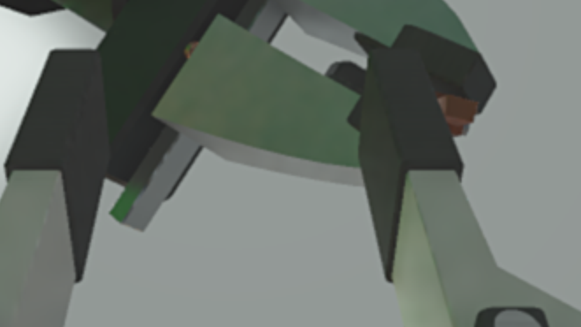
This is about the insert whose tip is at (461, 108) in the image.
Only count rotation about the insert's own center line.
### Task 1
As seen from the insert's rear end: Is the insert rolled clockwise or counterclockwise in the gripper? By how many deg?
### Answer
18° clockwise
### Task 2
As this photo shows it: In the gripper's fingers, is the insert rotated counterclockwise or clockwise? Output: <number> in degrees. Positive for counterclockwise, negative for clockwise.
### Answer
18
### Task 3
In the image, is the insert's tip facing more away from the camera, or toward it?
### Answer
Toward
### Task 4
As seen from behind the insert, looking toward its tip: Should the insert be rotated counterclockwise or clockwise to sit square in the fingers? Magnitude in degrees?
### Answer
18° counterclockwise
